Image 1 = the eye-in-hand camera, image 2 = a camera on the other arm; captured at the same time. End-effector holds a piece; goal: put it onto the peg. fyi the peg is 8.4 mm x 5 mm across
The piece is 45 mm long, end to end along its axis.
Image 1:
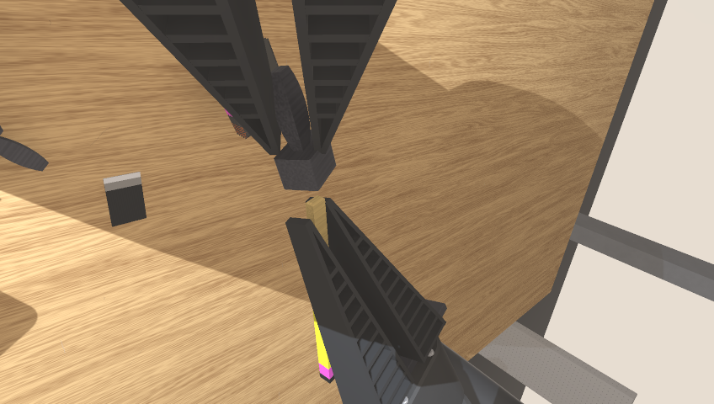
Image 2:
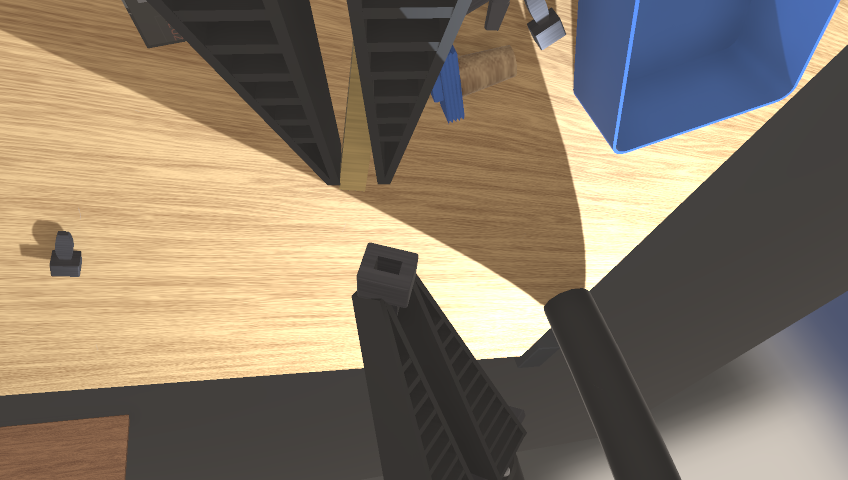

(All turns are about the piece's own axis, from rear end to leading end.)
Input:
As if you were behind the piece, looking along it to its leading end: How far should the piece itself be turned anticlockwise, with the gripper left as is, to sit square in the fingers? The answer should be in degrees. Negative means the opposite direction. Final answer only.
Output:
+22
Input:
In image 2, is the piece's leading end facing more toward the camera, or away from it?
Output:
Toward
